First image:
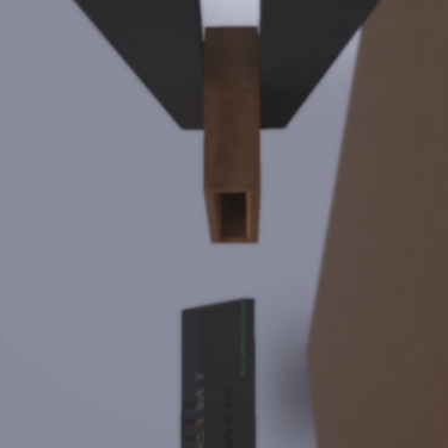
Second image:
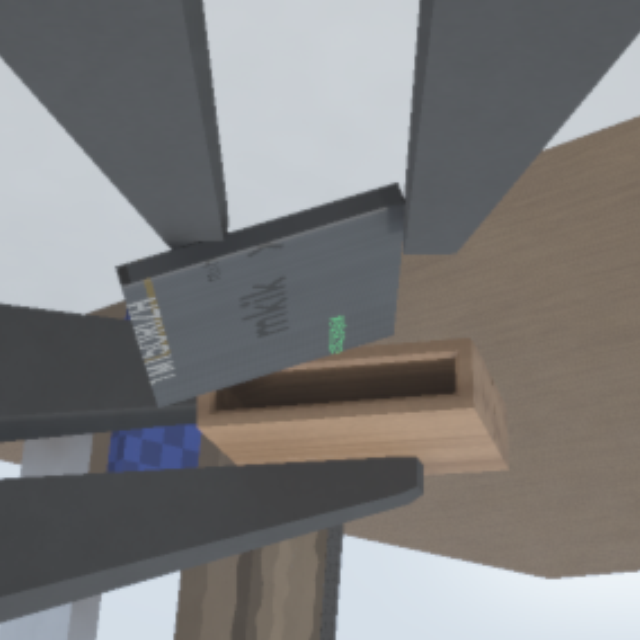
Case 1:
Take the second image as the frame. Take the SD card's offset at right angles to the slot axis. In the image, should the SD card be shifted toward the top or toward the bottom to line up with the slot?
Toward the top
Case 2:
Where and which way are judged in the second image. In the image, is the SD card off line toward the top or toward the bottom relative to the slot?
Toward the bottom
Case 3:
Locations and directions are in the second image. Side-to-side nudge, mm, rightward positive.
2.8 mm
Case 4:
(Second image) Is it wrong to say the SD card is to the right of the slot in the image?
Yes
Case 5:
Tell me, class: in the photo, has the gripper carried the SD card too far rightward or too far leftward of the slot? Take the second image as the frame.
It has carried it too far leftward.
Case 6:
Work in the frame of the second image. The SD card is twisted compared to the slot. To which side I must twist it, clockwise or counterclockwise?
Clockwise
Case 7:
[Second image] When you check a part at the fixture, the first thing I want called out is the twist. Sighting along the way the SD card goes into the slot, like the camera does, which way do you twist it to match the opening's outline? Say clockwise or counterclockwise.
clockwise
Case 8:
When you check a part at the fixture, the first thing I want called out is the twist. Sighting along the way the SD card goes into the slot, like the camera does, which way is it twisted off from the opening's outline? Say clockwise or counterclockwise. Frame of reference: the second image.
counterclockwise
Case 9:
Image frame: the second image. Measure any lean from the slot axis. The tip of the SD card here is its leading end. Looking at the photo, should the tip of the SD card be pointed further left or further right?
It should be pointed further right.
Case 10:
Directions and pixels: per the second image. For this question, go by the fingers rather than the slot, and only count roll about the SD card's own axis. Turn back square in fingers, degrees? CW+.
+18°
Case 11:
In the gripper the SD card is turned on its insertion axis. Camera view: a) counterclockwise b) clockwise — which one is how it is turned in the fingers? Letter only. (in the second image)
a
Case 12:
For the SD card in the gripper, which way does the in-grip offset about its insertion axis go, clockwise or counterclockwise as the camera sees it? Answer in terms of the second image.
counterclockwise
